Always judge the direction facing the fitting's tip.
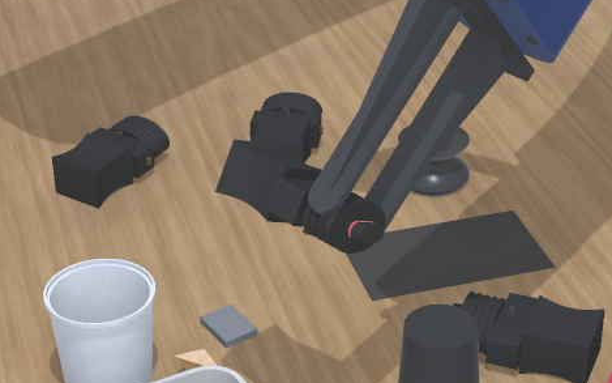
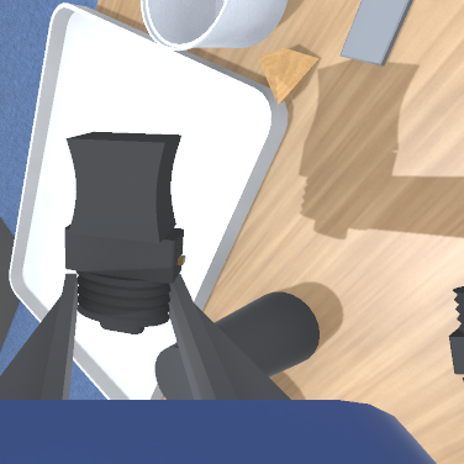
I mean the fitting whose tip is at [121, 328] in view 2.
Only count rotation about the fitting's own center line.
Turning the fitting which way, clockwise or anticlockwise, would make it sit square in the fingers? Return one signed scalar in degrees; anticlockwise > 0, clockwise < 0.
-20.8
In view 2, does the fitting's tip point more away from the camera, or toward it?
away
